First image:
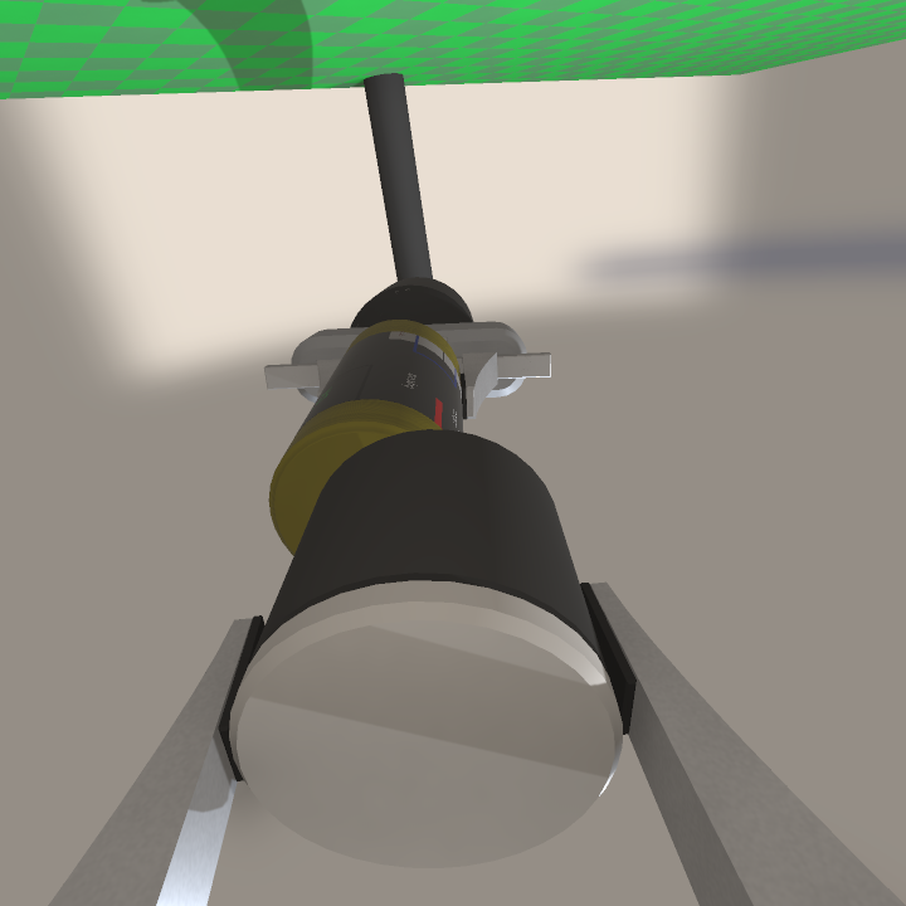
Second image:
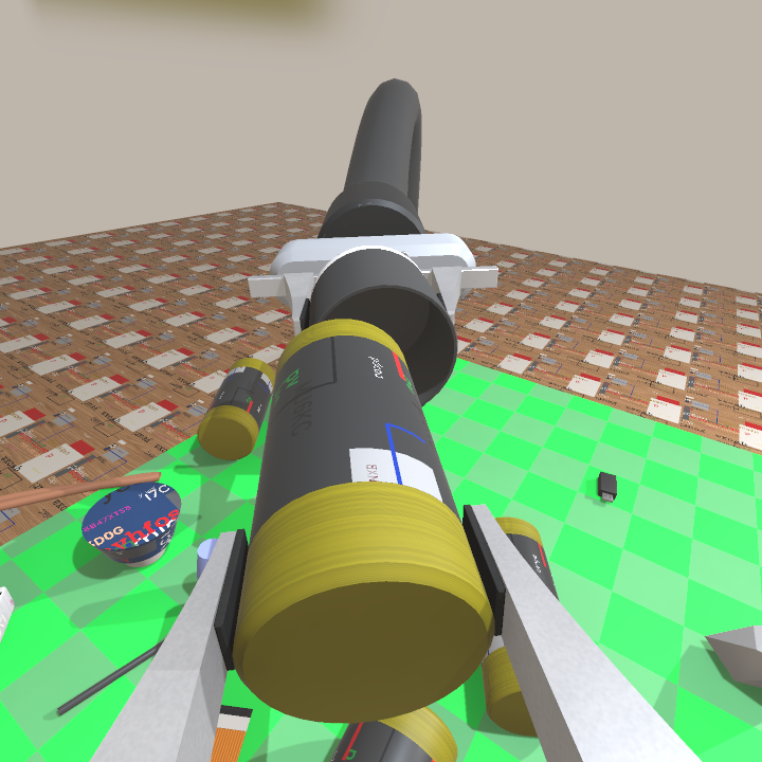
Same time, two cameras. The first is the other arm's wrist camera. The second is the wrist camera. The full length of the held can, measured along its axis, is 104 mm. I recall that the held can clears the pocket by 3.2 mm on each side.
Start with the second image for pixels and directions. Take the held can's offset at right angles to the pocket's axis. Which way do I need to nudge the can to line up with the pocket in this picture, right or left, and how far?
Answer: Right, 16.9 mm

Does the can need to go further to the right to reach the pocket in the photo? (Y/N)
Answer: Y

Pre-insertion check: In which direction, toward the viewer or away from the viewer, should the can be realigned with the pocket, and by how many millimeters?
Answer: Toward the viewer, 2.1 mm

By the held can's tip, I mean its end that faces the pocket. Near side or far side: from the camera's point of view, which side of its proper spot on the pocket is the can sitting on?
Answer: Far side
